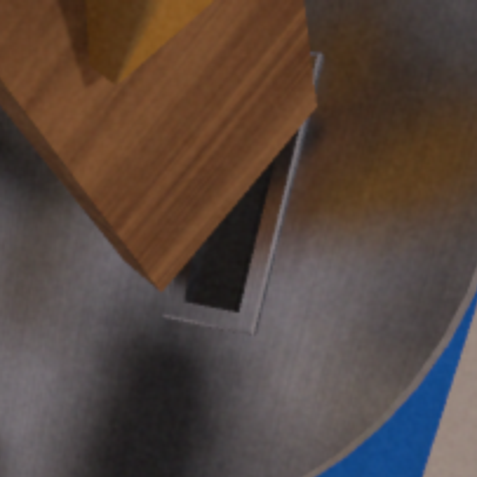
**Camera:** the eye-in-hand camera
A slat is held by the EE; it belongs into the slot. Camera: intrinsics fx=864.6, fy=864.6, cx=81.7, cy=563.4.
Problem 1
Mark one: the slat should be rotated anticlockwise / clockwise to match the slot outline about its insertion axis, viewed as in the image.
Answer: anticlockwise
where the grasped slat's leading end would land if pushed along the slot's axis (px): (228, 195)
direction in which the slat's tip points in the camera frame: [0.32, 0.01, 0.95]
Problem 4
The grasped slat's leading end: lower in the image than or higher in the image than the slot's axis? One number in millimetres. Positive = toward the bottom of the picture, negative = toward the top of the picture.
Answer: 0.2
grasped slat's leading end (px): (217, 187)
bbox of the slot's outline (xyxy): [183, 66, 295, 312]
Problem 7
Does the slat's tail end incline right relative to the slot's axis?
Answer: yes
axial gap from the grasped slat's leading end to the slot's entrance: 6.1 mm
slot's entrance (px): (236, 192)
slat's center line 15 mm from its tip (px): (193, 127)
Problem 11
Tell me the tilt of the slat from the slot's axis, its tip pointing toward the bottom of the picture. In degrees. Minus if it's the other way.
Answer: 13
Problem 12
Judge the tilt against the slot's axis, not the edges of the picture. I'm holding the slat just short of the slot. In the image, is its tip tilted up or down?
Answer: Down
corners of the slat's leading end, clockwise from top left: (275, 76), (317, 107), (161, 293), (124, 261)
